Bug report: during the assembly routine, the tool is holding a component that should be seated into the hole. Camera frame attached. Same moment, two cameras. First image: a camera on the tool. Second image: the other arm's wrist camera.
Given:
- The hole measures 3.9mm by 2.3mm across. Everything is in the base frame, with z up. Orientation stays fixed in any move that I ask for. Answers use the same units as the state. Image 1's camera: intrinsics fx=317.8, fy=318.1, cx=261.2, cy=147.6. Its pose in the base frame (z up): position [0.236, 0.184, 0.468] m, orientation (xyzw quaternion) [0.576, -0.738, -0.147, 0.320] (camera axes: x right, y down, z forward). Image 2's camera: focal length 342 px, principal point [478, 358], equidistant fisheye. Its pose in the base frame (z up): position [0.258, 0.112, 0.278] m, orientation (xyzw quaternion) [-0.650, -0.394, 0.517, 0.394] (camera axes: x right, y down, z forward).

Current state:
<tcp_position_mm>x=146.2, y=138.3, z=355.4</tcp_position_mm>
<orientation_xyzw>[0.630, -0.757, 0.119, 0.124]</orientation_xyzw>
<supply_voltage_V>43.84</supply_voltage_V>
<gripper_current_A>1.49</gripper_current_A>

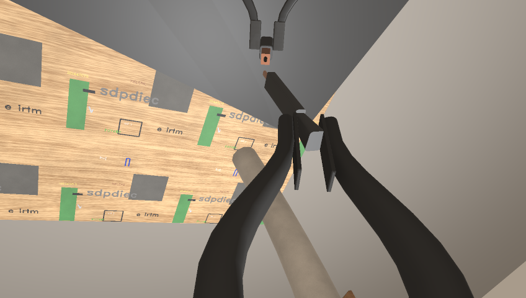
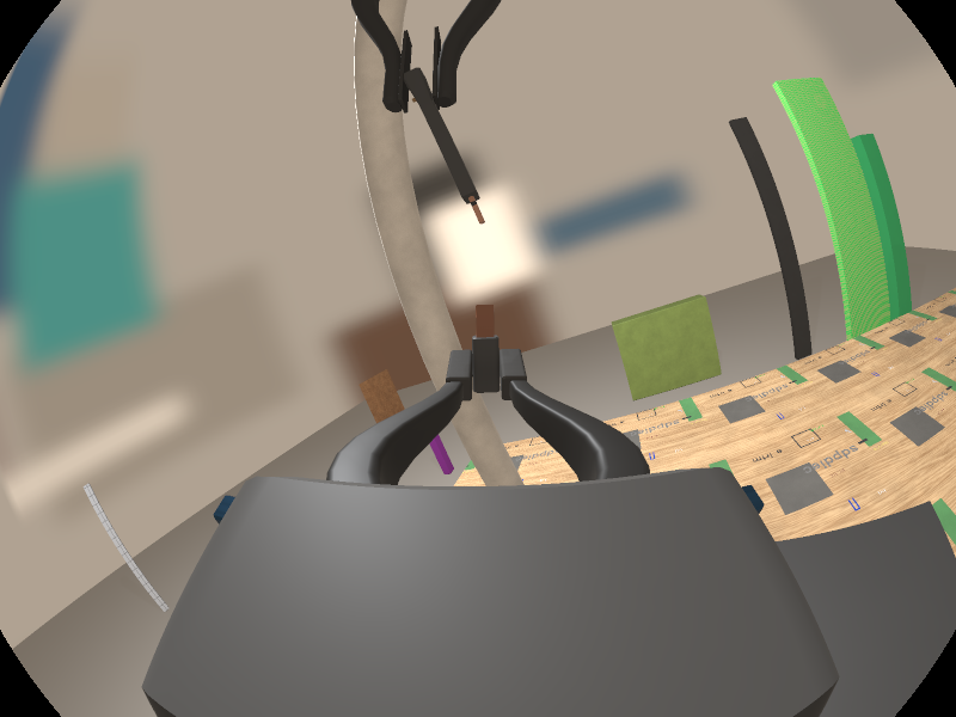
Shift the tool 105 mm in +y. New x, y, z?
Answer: x=146.2, y=243.3, z=355.4
